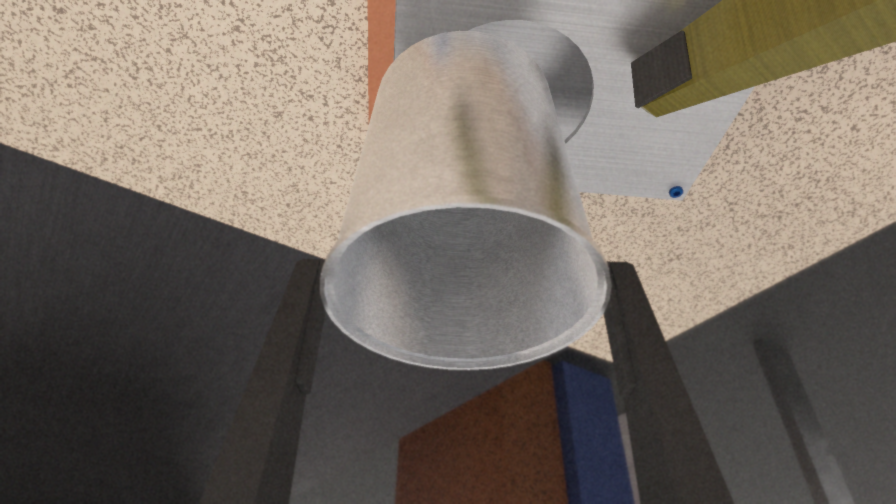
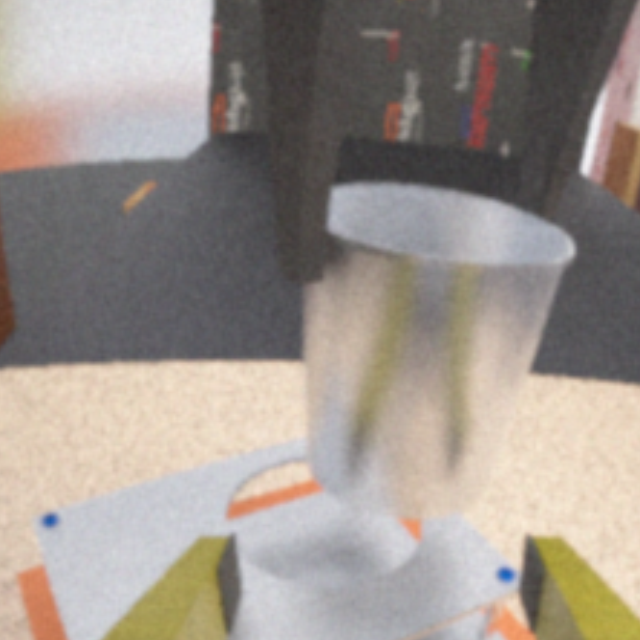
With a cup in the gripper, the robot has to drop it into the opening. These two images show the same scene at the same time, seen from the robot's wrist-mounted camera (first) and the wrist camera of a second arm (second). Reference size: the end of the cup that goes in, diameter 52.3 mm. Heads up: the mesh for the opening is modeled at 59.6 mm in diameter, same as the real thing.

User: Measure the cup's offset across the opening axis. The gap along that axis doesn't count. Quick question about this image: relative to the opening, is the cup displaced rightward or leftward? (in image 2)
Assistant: It's displaced rightward.
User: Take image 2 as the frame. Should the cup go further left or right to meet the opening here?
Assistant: left
